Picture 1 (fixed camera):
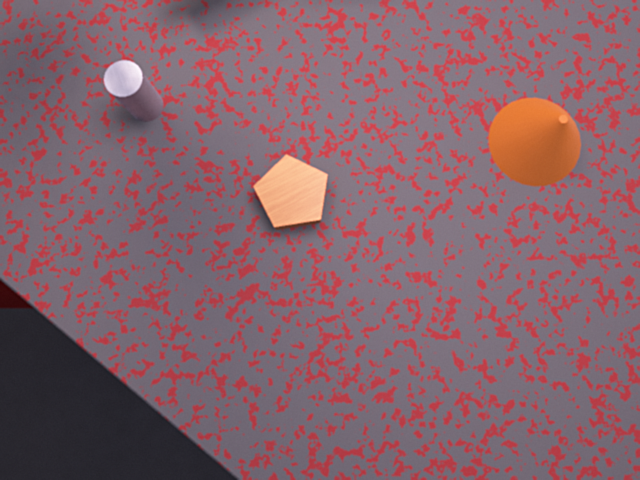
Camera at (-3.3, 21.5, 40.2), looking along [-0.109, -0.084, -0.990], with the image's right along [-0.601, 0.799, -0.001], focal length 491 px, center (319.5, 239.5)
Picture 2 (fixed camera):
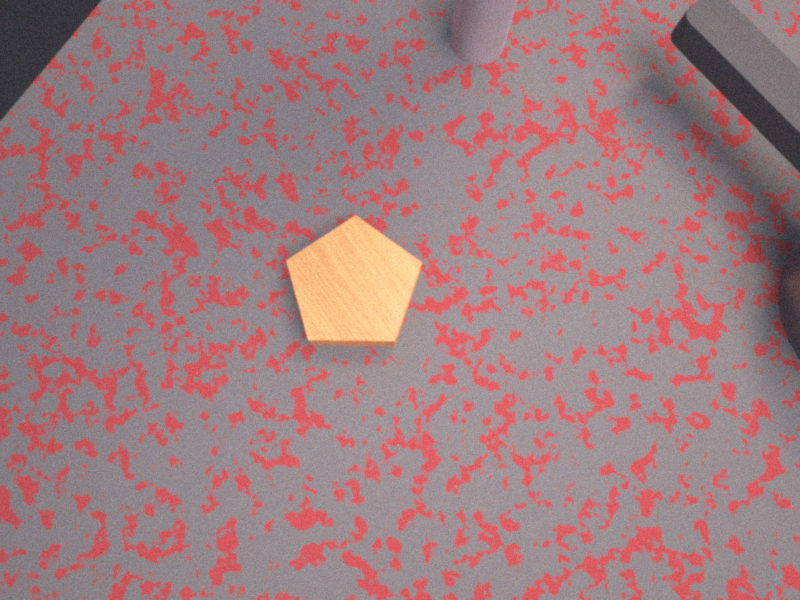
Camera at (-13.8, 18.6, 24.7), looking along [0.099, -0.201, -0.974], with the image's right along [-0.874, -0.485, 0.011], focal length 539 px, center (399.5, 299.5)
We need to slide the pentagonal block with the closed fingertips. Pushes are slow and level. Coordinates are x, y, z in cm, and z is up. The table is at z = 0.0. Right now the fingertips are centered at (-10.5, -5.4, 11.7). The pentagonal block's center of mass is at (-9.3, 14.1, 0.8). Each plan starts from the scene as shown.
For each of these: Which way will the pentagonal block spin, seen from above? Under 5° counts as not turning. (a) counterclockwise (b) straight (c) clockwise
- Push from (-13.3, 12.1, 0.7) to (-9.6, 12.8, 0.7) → a
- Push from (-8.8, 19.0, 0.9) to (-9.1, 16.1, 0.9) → b
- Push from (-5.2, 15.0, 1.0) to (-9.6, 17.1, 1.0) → a
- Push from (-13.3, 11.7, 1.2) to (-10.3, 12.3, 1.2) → a
